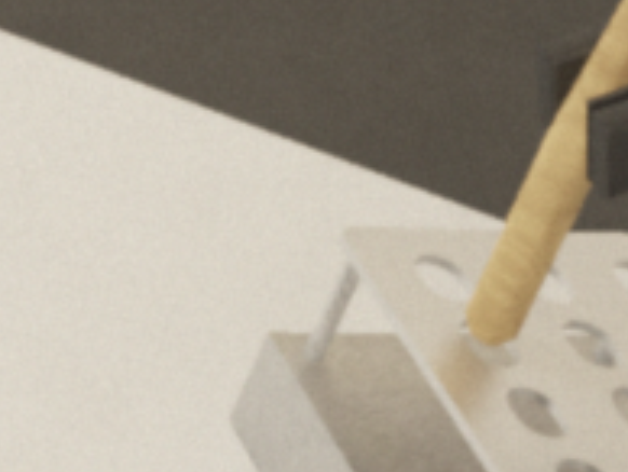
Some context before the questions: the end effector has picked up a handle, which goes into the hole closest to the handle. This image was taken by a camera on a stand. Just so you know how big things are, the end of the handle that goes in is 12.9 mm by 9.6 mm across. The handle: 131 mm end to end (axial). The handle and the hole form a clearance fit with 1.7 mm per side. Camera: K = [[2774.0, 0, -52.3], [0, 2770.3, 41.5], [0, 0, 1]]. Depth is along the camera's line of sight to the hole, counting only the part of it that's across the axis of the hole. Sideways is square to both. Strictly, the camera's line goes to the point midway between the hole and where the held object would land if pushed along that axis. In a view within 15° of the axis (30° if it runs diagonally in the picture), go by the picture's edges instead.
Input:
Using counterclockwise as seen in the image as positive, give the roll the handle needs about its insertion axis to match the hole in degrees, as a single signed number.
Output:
-27
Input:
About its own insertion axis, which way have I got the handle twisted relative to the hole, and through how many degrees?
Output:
Counterclockwise, through 27 degrees.
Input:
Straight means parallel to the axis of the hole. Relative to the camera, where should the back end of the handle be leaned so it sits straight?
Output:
Toward the camera
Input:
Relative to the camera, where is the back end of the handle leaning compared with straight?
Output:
Away from the camera
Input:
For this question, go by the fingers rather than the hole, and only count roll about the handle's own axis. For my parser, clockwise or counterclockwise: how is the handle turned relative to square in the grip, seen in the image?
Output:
counterclockwise
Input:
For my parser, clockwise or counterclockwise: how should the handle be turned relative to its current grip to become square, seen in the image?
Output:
clockwise
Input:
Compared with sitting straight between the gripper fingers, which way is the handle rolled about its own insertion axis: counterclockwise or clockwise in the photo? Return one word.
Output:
counterclockwise
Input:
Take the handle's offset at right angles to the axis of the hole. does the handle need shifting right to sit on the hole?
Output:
yes
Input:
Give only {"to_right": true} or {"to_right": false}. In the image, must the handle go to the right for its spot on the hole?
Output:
{"to_right": true}
